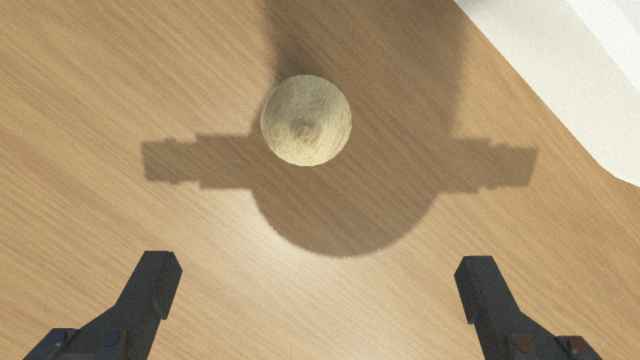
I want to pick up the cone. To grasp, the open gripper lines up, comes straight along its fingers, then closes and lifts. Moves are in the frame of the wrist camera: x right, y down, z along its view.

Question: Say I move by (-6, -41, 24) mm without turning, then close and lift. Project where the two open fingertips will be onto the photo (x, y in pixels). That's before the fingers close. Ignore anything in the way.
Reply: (188, 150) and (421, 153)

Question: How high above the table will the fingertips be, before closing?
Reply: 11 mm

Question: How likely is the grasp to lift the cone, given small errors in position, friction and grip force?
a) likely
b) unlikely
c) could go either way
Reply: b
